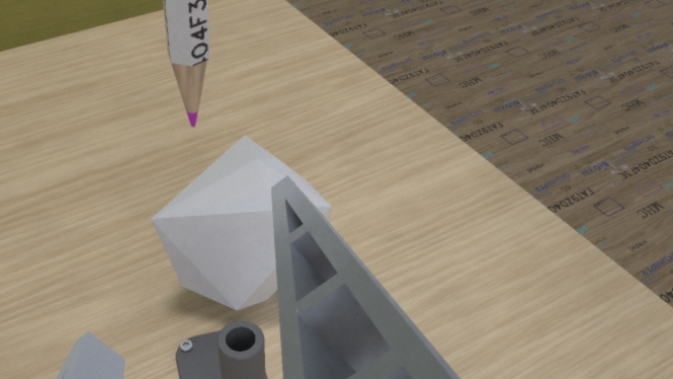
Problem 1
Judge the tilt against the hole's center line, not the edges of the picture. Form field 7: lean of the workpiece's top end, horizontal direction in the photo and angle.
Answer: Right, 3°

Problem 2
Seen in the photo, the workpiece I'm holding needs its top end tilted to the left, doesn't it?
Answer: Yes

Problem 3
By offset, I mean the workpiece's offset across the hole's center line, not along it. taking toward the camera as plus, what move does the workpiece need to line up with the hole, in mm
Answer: -1.4 mm

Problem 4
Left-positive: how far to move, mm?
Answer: -6.5 mm

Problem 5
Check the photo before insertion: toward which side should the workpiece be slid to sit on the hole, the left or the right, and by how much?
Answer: The right, 6.5 mm

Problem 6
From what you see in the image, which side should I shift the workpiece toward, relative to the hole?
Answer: The right
